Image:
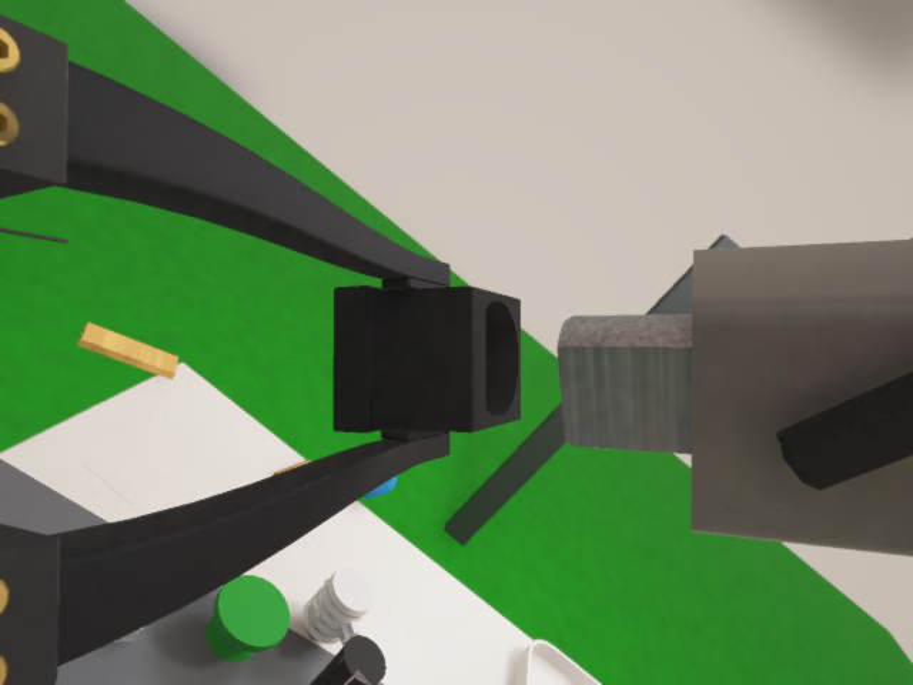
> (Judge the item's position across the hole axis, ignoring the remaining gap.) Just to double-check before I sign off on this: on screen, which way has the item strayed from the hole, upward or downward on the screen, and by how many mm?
Downward, 5.2 mm
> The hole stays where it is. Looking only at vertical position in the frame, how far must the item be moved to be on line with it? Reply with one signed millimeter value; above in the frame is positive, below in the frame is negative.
+5.2 mm
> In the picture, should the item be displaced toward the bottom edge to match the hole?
No
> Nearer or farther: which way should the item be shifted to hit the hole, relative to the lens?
Farther
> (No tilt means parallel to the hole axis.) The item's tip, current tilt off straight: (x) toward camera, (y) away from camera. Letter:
x
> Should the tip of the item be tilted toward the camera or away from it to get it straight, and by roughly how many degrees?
Away from the camera, 4°
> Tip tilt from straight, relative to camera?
4° toward the camera.
